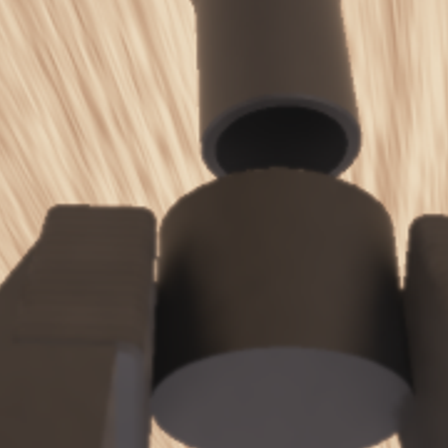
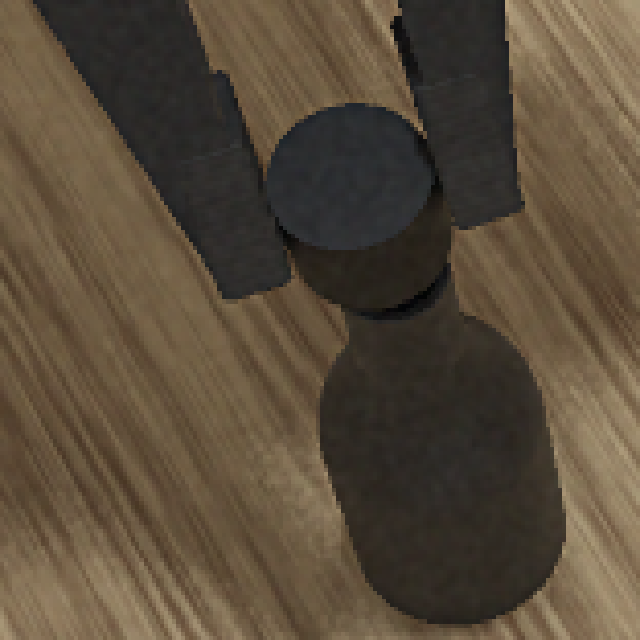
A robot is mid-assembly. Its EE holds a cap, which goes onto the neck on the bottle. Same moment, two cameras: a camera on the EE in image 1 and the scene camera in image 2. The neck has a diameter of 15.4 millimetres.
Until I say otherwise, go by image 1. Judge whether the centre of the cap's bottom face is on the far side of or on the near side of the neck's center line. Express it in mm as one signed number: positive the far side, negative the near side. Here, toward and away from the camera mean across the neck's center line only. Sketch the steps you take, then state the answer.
Image 1: leading end at [275, 236], neck at [281, 149]
Image 2: leading end at [372, 238], neck at [391, 271]
Let g be the gap along the axis, d the offset away from image 1's camera, and s the offset to the right in image 1
s ≈ -1.3 mm
In image 1 it looks 7.6 mm out along the axis: 0.78 g + 0.62 d = 7.6
In image 2 it looks 4.5 mm out along the axis: 0.51 g - 0.85 d + 0.15 s = 4.5
Solving: g = 9.6 mm, d = 0.2 mm
Final answer: 0.2

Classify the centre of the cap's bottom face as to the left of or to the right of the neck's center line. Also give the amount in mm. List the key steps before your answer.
Leading end at [275, 236], neck at [281, 149]
Gap along the axis ≈ 9.6 mm
Pushed straight on, it lands at [268, 151]
Its miss has a component of 13.5 px left
Scale that way ≈ 10.61 px/mm
Offset = 13.5 / 10.61 = 1.3 mm
Final answer: 1.3 mm left

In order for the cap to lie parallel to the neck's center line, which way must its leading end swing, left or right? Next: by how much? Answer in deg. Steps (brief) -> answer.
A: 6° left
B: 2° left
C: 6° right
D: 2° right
Leading end at [275, 236]
10 mm back along its center line: [279, 339]
If it were straight, that would be at [284, 338]
The difference has a component of 5.4 px left
At about 12.17 px/mm, that's 5.4 / 12.17 = 0.4 mm
Its tail end leans asin(0.4 / 10) = 2° that way, so its leading end points right
Final answer: B
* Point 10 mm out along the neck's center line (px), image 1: [290, 238]
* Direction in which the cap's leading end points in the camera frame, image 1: [0.02, -0.74, 0.67]
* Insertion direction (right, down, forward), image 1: [-0.03, -0.74, 0.68]
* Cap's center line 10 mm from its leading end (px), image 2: [358, 200]
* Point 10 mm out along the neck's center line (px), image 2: [380, 232]
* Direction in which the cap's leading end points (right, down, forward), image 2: [0.04, 0.40, 0.92]
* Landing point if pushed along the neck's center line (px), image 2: [382, 276]
